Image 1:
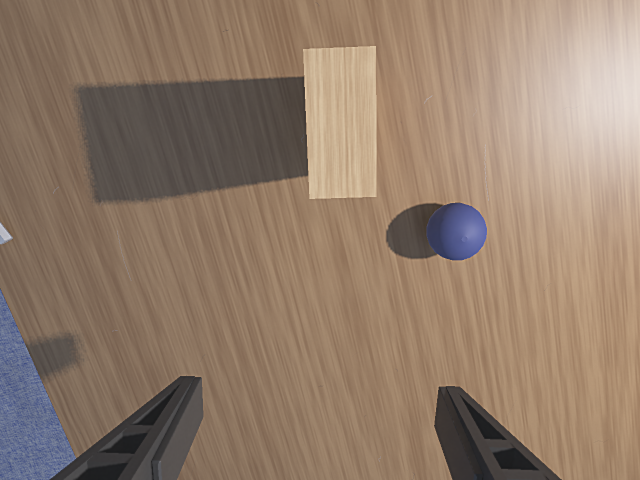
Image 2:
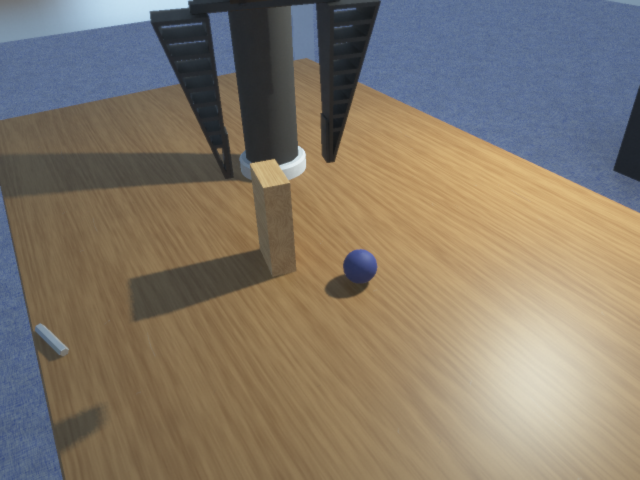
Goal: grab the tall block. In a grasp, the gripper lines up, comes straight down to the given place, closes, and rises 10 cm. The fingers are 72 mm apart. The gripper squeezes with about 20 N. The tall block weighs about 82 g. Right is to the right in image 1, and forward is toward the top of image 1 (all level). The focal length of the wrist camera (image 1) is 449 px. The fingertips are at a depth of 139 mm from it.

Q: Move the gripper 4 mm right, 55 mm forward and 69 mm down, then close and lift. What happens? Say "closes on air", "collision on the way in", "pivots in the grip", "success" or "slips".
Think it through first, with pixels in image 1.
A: Open fingertips: (248, 186) and (417, 192)
Their height above the table: 80 mm
Way in: clear.
The fingers overlap it by 23 mm from their tips.
Width at the pads: 25 mm
Once gripped, the pads press on it head-on.
Weight: about 82 g
Center of mass: (338, 124), 25 mm horizontally from the middle of where it's gripped
The pads can hold that.
Answer: success
